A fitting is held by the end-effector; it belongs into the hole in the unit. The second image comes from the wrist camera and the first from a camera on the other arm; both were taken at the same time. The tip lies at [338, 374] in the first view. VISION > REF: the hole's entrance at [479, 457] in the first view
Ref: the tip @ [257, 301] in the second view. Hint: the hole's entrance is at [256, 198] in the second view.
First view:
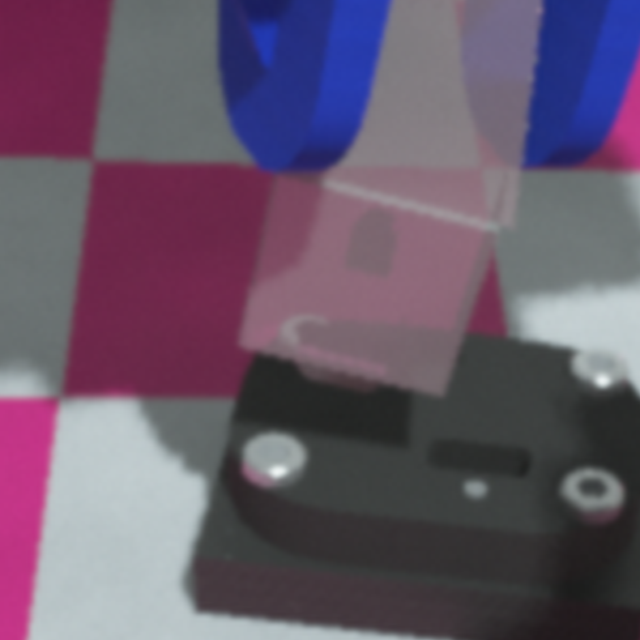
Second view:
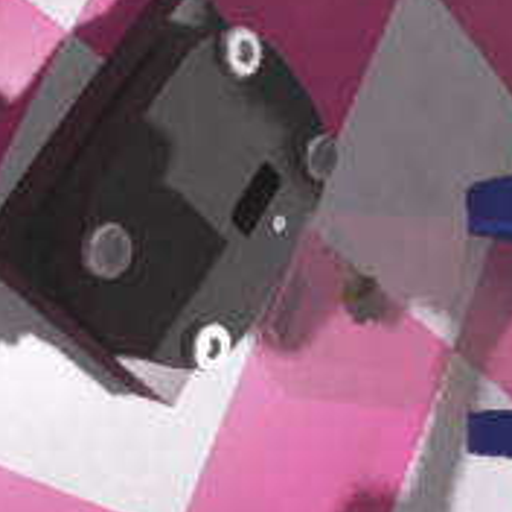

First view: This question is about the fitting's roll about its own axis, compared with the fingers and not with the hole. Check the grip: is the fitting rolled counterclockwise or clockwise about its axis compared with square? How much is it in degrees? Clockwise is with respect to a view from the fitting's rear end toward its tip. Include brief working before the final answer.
Across its tip, its midline runs from [302, 365] to [373, 383]
Square in the fingers, that would run from [304, 379] to [371, 369]
So it's rolled about 29° clockwise
Answer: Clockwise, 29 degrees
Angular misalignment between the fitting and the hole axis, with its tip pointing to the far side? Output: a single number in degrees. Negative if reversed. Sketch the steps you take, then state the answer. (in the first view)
If it were straight, the fitting would be seen about 53° from end-on
It's seen about 44° from end-on
Its rear end leans 53 - 44 = 9° to the near side, so its tip points to the far side
Answer: 9
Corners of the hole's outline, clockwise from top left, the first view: [431, 437], [532, 448], [528, 478], [426, 467]
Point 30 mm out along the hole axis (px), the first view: [506, 191]
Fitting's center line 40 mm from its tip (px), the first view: [432, 31]
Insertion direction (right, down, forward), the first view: [-0.07, 0.74, 0.67]
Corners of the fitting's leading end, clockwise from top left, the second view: [262, 271], [271, 284], [253, 332], [243, 320]
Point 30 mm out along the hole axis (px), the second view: [449, 216]
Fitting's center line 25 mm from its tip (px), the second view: [456, 316]
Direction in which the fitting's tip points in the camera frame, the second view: [-0.90, -0.10, 0.42]
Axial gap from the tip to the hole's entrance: 8.9 mm
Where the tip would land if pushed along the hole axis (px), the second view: [207, 292]
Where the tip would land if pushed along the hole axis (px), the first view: [335, 447]
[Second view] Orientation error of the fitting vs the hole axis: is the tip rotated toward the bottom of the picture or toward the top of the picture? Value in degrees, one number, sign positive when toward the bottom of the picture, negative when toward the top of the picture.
4
